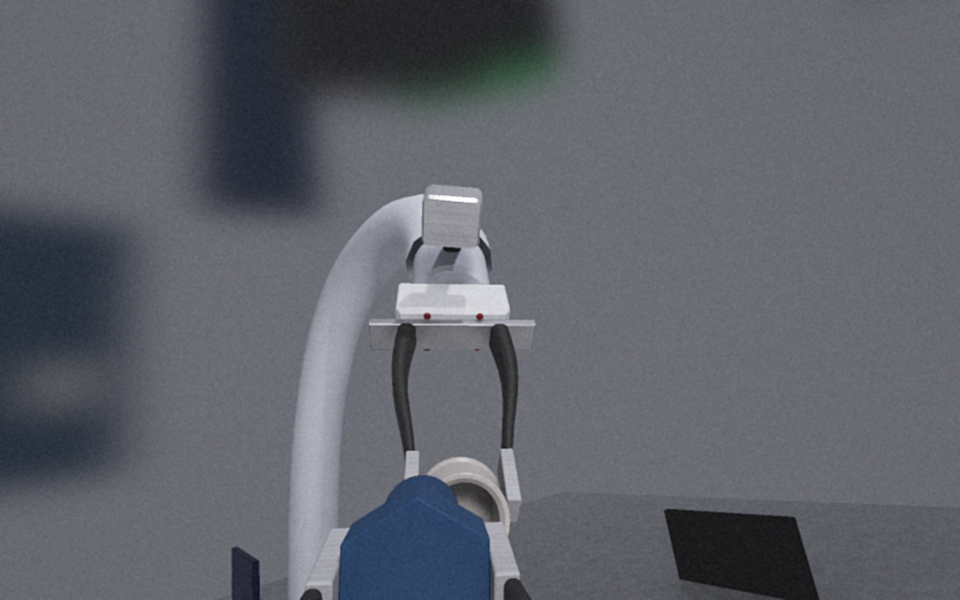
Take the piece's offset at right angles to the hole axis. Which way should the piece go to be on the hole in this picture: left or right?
right

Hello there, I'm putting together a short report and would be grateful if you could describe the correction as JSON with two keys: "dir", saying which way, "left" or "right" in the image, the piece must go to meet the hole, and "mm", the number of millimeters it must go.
{"dir": "right", "mm": 16.6}

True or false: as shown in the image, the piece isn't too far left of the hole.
False

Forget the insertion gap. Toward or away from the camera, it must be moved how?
Away from the camera

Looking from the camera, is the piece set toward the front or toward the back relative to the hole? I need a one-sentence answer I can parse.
It is set toward the front.

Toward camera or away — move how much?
7.3 mm away from the camera.
